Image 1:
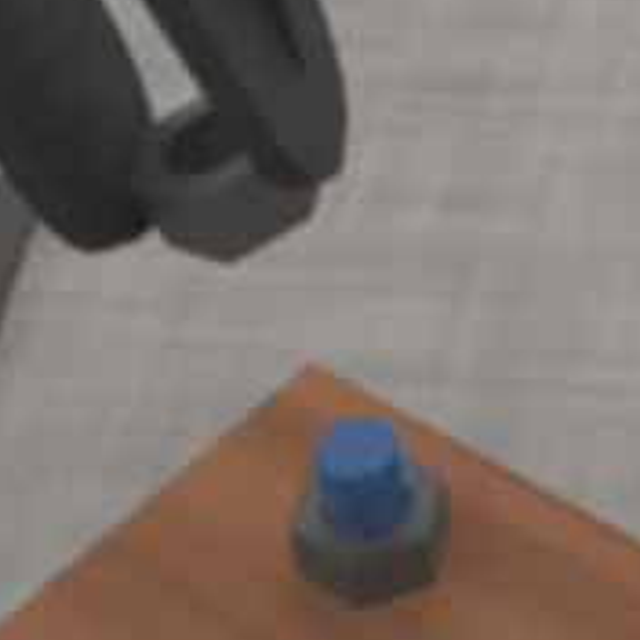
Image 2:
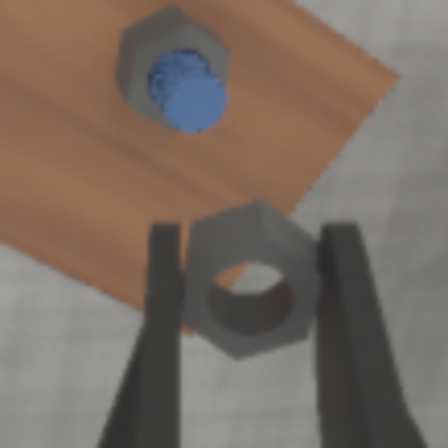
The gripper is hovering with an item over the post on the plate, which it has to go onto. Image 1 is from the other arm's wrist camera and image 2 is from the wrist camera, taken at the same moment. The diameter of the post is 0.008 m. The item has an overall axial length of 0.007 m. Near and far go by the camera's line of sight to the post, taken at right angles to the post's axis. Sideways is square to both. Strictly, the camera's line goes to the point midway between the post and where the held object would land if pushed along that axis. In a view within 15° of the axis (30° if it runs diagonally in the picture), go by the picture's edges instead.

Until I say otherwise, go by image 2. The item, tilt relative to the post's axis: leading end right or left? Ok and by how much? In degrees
Right, 15.2°
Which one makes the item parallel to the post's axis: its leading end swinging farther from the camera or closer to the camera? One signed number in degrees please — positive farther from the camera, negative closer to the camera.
-8.6
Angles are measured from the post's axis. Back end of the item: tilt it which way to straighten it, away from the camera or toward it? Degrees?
Away from the camera, 8.6°
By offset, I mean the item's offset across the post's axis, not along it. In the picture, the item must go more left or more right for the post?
More right
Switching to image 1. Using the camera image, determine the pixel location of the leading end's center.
(252, 202)
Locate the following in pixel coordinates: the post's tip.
(355, 444)
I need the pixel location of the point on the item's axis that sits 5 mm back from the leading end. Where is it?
(222, 156)
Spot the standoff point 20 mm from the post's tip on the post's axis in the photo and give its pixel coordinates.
(324, 275)
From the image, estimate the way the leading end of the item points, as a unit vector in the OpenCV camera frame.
[0.36, 0.68, 0.63]
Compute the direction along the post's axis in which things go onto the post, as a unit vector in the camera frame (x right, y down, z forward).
[0.07, 0.73, 0.68]
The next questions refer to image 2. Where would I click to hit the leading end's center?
(247, 258)
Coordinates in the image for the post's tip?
(197, 105)
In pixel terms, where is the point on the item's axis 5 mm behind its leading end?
(249, 288)
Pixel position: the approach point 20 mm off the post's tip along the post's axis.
(254, 190)
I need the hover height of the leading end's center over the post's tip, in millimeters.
29.5 mm
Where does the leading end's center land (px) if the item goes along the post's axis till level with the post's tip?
(164, 122)
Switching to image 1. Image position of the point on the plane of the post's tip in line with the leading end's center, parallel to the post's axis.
(306, 461)
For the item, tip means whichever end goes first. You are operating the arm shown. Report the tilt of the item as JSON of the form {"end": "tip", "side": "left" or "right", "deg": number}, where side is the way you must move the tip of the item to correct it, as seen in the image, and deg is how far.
{"end": "tip", "side": "left", "deg": 17.1}
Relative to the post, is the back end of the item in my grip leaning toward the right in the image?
No
